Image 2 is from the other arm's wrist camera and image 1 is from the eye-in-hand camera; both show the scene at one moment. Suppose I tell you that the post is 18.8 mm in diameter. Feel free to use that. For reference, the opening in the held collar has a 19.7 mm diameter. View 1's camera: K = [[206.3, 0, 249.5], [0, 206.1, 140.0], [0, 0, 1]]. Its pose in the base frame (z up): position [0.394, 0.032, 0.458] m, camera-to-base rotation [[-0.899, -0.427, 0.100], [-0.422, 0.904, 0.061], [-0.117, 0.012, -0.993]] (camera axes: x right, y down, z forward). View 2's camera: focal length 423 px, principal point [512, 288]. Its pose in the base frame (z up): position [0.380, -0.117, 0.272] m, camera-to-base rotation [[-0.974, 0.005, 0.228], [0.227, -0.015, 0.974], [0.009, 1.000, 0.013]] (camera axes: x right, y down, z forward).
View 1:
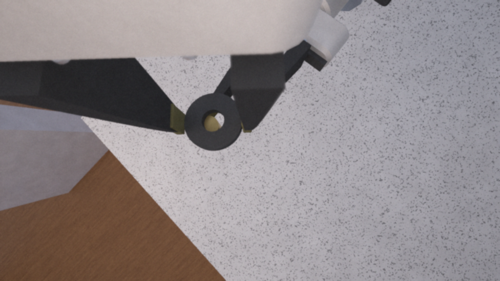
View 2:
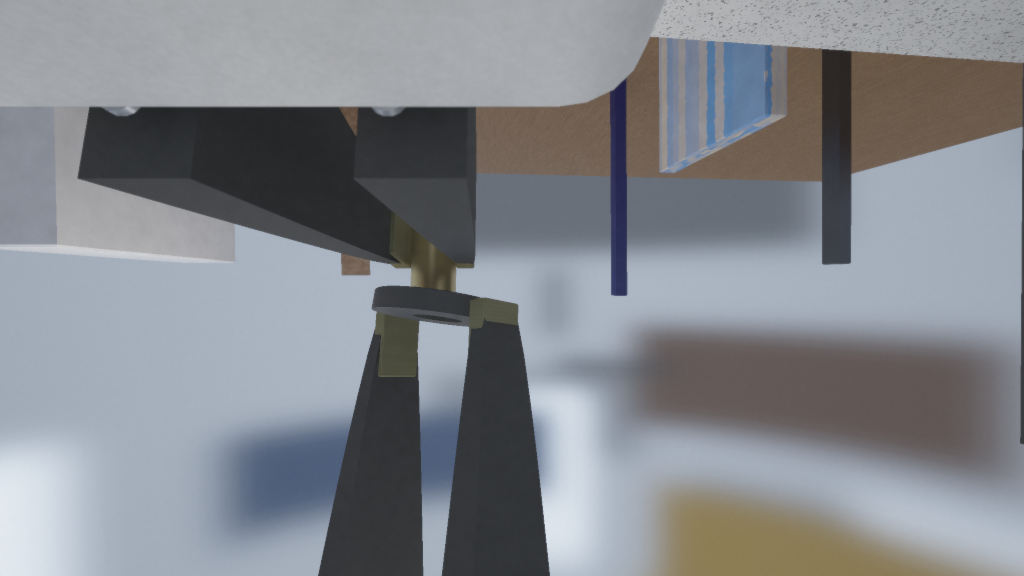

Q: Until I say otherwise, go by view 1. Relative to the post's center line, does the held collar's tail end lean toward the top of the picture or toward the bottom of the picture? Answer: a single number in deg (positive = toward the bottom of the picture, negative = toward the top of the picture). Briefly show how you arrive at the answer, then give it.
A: Leading end at [215, 123]
10 mm back along its center line: [212, 119]
If it were straight, that would be at [212, 120]
The difference has a component of 1.0 px toward the top of the picture
At about 1.15 px/mm, that's 1.0 / 1.15 = 0.9 mm
Its tail end leans asin(0.9 / 10) = 5° that way, so its leading end points toward the bottom of the picture
Answer: -5
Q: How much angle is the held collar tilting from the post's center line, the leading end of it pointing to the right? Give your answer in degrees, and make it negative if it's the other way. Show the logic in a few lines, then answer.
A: Leading end at [215, 123]
10 mm back along its center line: [212, 119]
If it were straight, that would be at [212, 120]
The difference has a component of 0.9 px to the left
At about 1.18 px/mm, that's 0.9 / 1.18 = 0.8 mm
Its tail end leans asin(0.8 / 10) = 5° that way, so its leading end points to the right
Answer: 5
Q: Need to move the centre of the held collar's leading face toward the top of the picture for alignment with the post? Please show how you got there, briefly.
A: Leading end at [215, 123], post at [208, 125]
Gap along the axis ≈ 3.2 mm
Pushed straight on, it lands at [215, 123]
Its miss has a component of 1.8 px toward the top of the picture
Scale that way ≈ 1.08 px/mm
Offset = 1.8 / 1.08 = 1.7 mm
Answer: No
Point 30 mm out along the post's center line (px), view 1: [200, 117]
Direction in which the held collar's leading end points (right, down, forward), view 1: [0.09, 0.22, 0.97]
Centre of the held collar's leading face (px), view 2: [440, 299]
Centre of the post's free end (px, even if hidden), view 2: [433, 293]
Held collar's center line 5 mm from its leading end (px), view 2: [438, 311]
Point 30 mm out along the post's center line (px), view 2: [430, 366]
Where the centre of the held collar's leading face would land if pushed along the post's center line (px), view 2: [440, 291]
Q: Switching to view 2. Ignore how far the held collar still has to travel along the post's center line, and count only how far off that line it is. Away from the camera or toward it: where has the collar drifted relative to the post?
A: Toward it
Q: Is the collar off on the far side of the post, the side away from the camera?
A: No
